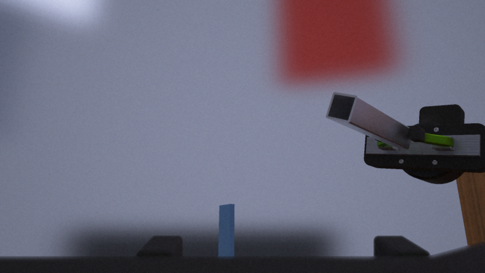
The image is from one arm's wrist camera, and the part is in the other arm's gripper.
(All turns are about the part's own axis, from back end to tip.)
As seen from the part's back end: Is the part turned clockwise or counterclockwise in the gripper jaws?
counterclockwise

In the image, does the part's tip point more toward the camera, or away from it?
toward
